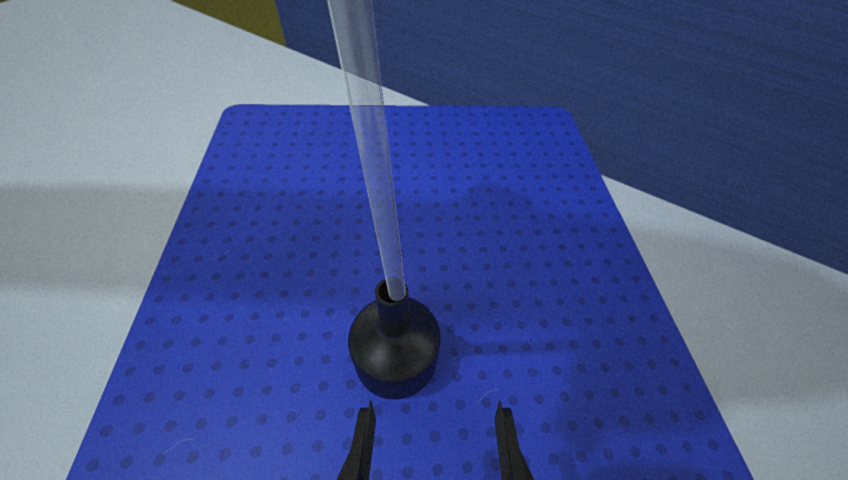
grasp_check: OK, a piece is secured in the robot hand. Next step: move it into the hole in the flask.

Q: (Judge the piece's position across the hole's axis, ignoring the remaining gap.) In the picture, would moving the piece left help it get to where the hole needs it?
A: Yes
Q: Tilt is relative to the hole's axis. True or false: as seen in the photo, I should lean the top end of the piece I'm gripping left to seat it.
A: False
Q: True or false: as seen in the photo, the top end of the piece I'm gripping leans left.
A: True
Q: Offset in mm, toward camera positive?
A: 2 mm
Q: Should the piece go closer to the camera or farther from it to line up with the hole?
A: Farther
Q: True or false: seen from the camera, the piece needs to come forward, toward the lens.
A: False
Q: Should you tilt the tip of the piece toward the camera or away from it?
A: toward
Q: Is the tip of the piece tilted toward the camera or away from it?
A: away
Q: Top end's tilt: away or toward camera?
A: toward
